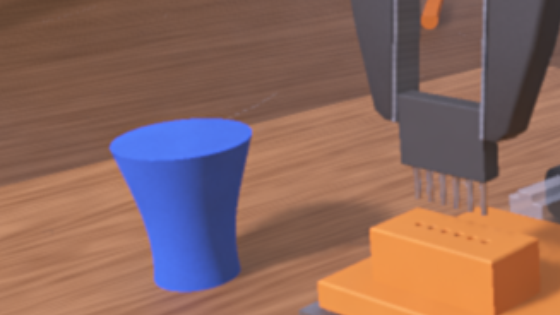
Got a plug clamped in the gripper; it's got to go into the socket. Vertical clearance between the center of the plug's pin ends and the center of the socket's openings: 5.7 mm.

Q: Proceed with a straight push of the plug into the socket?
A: Yes. It's lined up and straight, so push it straight in.
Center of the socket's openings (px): x=452, y=232
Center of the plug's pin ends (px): x=450, y=206
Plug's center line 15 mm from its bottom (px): x=447, y=135
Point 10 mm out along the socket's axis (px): x=449, y=186
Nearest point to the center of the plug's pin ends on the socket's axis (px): x=450, y=206
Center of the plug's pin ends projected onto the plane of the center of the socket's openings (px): x=452, y=232
